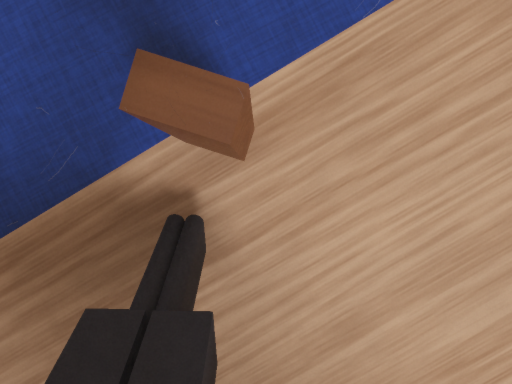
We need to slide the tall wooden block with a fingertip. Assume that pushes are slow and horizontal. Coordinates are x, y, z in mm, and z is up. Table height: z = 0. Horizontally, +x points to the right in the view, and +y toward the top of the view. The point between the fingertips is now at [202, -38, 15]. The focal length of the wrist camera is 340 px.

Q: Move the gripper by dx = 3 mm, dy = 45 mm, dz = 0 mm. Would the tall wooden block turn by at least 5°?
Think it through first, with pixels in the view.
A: The push goes from [187, 233] to [193, 134].
In the view, it goes mostly up.
The center of mass is at [207, 122]. Projected to the push's height, it's at [215, 131].
The push's line passes left of the center of mass.
Pushing up, left of the center of mass, turns it clockwise.
Answer: Yes.
